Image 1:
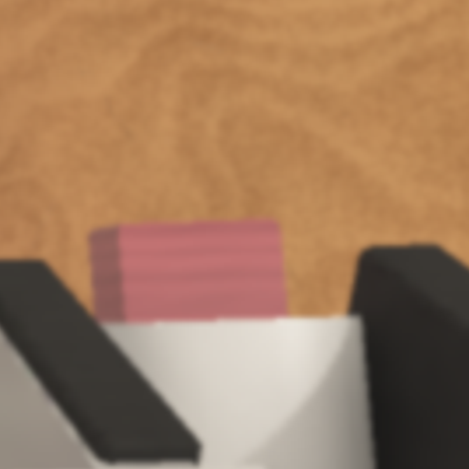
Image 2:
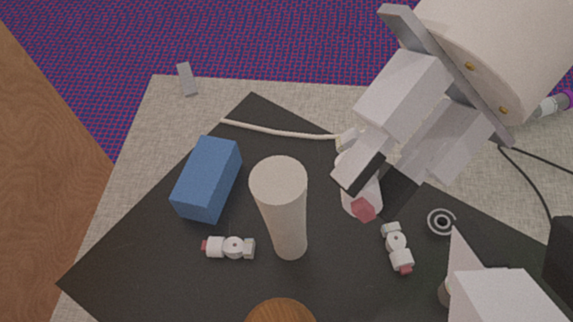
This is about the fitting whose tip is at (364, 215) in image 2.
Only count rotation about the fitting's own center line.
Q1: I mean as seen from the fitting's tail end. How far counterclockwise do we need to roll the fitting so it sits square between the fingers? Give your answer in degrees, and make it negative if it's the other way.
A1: -5.7
